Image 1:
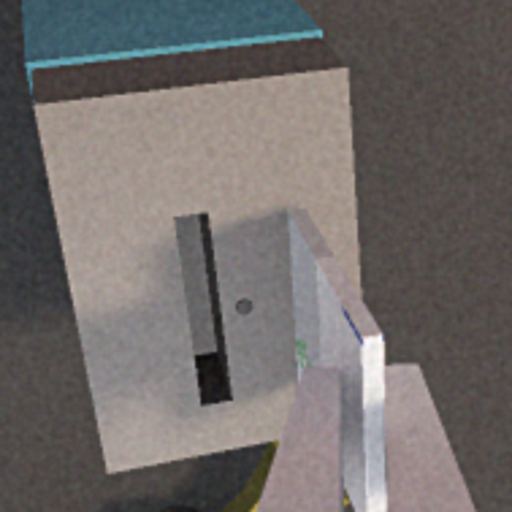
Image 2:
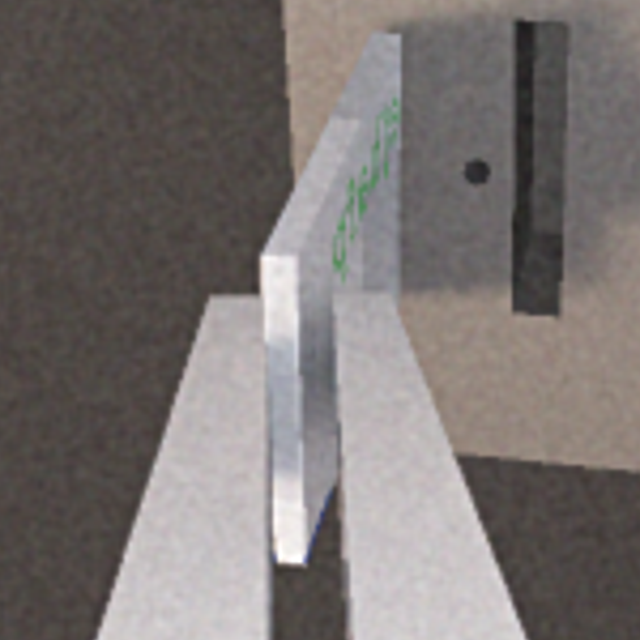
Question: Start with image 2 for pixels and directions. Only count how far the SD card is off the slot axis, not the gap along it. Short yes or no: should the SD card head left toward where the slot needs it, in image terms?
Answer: No

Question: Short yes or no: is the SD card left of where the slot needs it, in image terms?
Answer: Yes

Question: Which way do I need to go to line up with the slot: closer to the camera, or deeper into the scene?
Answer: Closer to the camera.

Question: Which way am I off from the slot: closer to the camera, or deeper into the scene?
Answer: Deeper into the scene.

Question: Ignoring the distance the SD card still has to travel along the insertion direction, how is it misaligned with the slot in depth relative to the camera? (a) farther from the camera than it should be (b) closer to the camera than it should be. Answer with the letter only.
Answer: a

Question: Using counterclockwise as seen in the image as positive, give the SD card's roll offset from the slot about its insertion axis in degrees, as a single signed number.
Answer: -2

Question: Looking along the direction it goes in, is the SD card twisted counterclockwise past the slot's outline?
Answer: No.

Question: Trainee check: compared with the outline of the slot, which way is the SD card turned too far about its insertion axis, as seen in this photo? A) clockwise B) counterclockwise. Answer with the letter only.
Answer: A
